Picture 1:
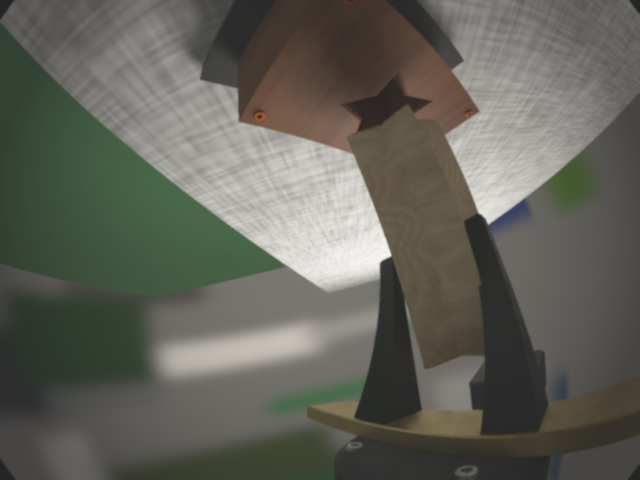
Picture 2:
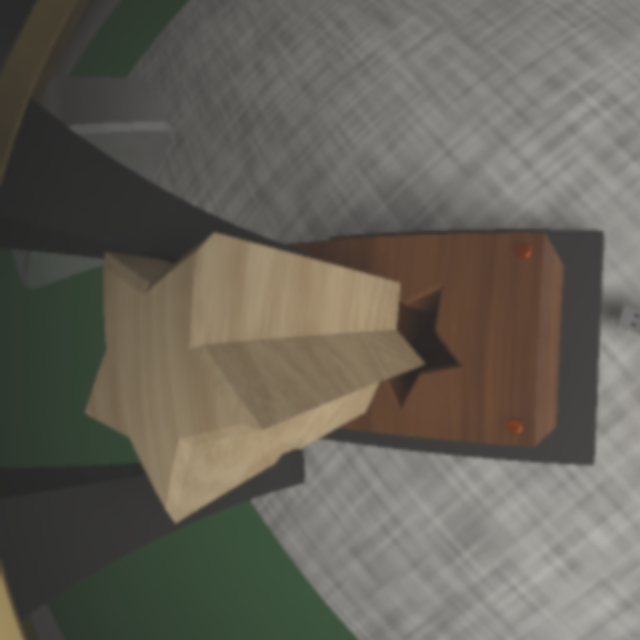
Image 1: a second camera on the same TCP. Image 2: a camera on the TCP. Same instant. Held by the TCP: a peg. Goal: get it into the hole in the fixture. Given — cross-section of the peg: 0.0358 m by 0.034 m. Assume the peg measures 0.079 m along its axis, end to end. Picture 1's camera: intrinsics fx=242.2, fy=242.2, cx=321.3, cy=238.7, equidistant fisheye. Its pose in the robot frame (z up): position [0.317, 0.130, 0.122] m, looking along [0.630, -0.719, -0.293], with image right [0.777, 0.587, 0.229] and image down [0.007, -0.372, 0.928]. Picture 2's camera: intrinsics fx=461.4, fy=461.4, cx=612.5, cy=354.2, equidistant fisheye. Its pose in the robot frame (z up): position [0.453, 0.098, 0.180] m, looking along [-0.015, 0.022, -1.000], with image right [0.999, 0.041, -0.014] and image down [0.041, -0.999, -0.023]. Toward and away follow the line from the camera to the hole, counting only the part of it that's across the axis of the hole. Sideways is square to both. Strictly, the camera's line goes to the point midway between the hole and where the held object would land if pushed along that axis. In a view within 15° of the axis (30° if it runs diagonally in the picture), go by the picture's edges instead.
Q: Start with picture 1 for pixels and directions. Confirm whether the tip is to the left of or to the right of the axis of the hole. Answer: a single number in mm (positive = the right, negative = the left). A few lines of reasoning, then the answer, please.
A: Tip at (389, 132), hole at (386, 112)
Gap along the axis ≈ 12.8 mm
Pushed straight in, it lands at (377, 109)
Its miss has a component of 7.1 px to the left
Scale that way ≈ 2.48 px/mm
Offset = 7.1 / 2.48 = 2.9 mm
=> -2.9
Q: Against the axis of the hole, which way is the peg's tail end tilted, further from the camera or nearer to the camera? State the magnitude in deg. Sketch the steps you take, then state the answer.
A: If it were straight, the peg would be seen about 54° from end-on
It's seen about 66° from end-on
Its tail end leans 66 - 54 = 12° further from the camera, so its tip points nearer to the camera
=> Further, 12°
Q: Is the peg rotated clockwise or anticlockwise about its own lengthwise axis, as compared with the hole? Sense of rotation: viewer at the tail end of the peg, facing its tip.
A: Anticlockwise
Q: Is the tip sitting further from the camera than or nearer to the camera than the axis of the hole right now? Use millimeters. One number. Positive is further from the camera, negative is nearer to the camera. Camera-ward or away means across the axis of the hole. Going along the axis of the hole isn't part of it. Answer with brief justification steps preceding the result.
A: Picture 1: tip at (389, 132), hole at (386, 112)
Picture 2: tip at (363, 341), hole at (401, 340)
Let g be the gap along the axis, d the offset away from picture 1's camera, and s the offset to the right in picture 1
s ≈ -2.8 mm
In picture 1 it looks 6.9 mm out along the axis: 0.77 g + 0.64 d + 0.01 s = 6.9
In picture 2 it looks 10.4 mm out along the axis: 0.46 g - 0.85 d - 0.27 s = 10.4
Solving: g = 12.7 mm, d = -4.5 mm
=> -4.5
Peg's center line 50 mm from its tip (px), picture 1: (442, 267)
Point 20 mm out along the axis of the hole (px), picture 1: (407, 150)
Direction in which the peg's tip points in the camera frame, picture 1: [-0.31, -0.94, 0.11]
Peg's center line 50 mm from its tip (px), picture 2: (263, 355)
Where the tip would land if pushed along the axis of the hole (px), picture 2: (385, 343)
